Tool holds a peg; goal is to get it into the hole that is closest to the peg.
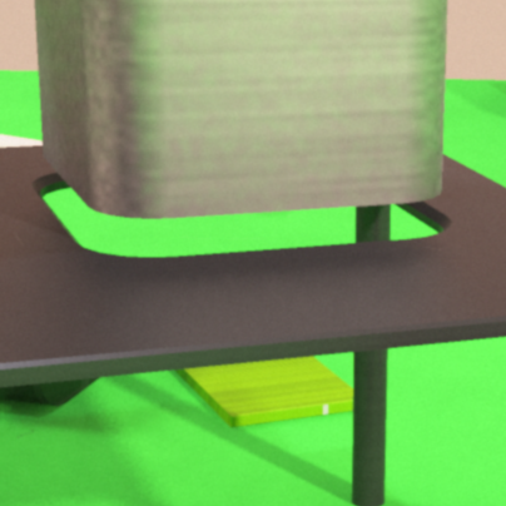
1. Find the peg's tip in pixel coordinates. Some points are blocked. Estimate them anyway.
(236, 170)
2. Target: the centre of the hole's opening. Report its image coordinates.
(236, 201)
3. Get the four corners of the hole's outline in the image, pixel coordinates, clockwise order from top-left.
(29, 173), (342, 156), (464, 232), (99, 259)
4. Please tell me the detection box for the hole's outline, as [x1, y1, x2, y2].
[29, 156, 464, 259]
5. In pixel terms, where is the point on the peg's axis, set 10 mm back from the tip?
(235, 82)
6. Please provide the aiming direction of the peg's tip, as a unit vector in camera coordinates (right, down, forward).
[-0.03, 0.93, 0.37]
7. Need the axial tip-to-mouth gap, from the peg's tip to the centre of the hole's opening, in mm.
4
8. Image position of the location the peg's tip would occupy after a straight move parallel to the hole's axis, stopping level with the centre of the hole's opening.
(237, 203)
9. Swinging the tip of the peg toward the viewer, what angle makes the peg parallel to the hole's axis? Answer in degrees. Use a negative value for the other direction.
0
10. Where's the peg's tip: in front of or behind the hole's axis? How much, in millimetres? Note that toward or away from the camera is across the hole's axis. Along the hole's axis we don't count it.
1 mm in front
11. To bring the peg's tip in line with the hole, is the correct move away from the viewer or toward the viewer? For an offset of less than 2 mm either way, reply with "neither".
neither
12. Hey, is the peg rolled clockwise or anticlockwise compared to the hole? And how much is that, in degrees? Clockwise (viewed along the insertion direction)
0°
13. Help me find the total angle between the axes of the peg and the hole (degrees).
0
